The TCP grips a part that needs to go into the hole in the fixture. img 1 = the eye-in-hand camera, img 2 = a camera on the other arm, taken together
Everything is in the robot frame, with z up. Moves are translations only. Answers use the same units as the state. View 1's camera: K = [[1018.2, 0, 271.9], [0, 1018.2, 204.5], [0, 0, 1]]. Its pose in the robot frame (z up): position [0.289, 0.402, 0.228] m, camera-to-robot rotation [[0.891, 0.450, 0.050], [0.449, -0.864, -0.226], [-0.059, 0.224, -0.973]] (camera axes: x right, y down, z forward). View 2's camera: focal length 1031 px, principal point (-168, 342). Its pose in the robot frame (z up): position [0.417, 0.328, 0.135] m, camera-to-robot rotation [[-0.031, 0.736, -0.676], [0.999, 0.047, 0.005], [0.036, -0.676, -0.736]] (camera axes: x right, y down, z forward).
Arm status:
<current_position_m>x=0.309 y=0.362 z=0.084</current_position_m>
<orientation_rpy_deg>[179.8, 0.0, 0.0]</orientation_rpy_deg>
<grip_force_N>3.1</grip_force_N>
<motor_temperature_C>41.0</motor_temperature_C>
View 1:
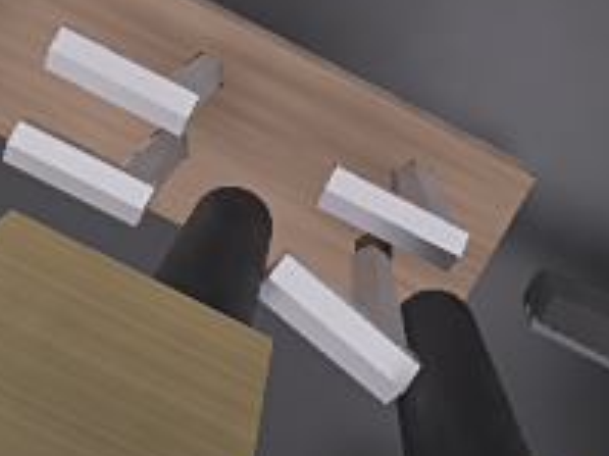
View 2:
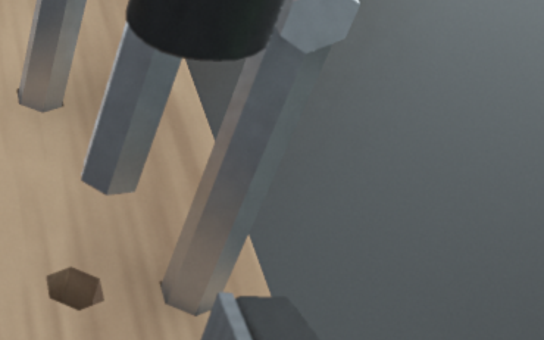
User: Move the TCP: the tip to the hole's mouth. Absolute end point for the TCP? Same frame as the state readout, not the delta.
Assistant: x=0.311 y=0.361 z=0.068
